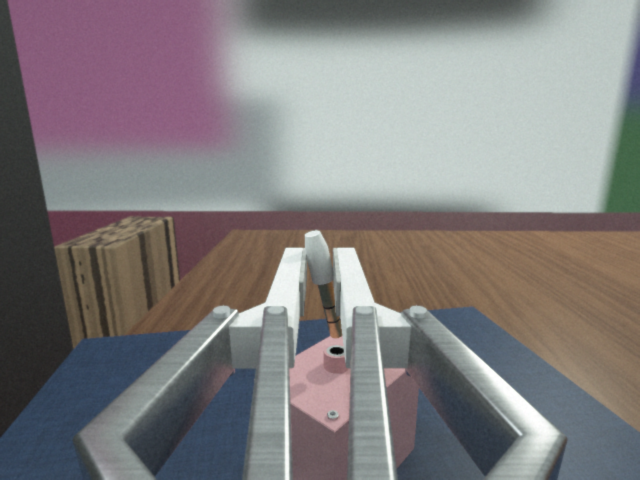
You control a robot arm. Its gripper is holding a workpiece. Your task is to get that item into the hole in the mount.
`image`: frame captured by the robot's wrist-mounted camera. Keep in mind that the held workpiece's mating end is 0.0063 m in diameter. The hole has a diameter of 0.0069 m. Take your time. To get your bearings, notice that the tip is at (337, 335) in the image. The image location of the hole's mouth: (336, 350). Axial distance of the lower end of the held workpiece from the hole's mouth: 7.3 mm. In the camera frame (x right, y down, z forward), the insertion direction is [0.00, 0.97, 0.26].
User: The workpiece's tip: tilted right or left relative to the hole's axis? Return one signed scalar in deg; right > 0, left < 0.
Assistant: 12
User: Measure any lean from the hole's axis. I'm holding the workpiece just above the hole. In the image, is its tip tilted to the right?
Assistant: Yes
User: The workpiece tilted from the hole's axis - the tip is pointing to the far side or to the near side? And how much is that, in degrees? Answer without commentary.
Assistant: far side, 7 degrees
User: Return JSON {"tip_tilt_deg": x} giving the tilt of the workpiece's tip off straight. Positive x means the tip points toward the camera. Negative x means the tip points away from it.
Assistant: {"tip_tilt_deg": -7}
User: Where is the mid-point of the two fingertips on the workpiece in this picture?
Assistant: (319, 262)
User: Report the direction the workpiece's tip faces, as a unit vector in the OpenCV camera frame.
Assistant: [0.22, 0.91, 0.36]
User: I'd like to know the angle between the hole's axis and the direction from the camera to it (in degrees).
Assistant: 59 degrees
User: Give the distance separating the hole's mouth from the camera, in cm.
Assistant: 18.4 cm
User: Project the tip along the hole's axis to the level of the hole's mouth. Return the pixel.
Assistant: (337, 349)
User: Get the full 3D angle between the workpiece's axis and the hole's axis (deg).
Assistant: 14 degrees
